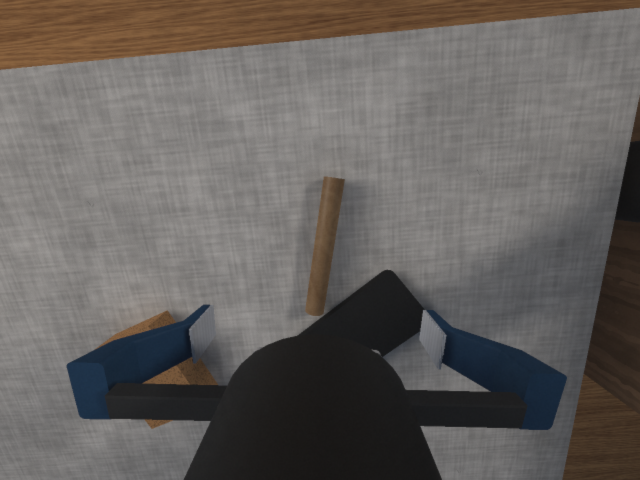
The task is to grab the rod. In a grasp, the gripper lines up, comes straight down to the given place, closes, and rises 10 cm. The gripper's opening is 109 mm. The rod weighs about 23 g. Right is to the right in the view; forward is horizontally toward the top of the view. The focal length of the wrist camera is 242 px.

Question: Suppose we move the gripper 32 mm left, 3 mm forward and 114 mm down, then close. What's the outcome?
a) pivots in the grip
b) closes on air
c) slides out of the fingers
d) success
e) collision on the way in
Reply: d

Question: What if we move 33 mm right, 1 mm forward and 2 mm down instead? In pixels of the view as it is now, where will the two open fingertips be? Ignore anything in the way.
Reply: [278, 315] and [481, 319]

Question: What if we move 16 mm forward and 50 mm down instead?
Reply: [242, 261] and [395, 265]

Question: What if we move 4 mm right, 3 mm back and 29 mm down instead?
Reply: [240, 299] and [408, 303]

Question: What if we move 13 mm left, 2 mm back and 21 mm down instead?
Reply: [208, 303] and [385, 308]

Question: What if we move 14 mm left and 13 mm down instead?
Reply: [200, 307] and [387, 311]

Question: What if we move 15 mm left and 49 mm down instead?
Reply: [223, 282] and [373, 286]

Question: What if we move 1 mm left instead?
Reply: [212, 319] and [418, 324]

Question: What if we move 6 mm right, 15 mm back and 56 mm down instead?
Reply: [256, 296] and [397, 300]
